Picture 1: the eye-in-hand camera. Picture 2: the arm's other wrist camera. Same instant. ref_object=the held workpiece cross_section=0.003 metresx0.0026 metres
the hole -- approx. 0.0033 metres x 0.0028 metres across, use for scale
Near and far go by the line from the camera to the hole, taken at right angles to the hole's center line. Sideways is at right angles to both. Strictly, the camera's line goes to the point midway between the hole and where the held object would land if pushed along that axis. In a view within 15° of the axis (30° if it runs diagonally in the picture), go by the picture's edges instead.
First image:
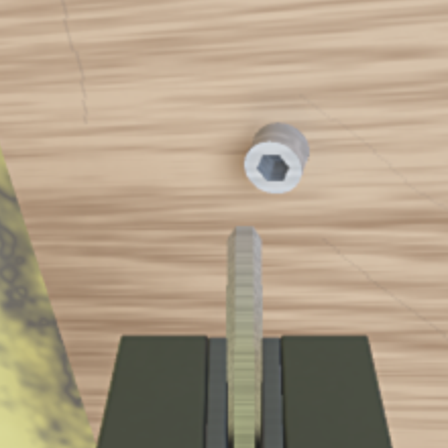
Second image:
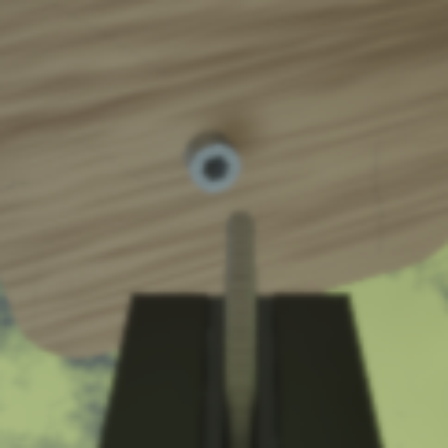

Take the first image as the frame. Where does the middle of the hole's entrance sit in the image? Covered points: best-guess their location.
[273, 168]

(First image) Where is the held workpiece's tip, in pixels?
[244, 237]

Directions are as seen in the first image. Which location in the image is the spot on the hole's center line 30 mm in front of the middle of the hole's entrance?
[192, 363]

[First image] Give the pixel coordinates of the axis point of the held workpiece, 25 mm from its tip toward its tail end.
[244, 413]

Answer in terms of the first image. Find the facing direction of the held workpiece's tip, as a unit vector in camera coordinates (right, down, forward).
[0.00, -0.64, 0.77]

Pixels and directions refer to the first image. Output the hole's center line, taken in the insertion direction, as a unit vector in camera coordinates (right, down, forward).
[0.23, -0.66, 0.71]

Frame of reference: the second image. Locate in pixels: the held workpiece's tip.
[240, 221]

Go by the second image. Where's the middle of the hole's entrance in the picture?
[215, 168]

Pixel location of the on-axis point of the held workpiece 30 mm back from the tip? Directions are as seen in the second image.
[240, 417]

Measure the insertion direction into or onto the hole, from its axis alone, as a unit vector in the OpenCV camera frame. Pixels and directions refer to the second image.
[-0.23, -0.59, 0.78]

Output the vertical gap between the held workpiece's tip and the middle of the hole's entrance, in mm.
12.0 mm

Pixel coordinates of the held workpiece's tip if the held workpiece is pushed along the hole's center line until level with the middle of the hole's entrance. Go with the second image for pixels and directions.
[215, 168]

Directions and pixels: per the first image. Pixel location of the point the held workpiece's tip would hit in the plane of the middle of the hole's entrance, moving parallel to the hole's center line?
[273, 168]

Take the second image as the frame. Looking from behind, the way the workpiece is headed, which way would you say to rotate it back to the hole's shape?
Counterclockwise.

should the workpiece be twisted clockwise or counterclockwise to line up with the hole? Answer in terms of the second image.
counterclockwise
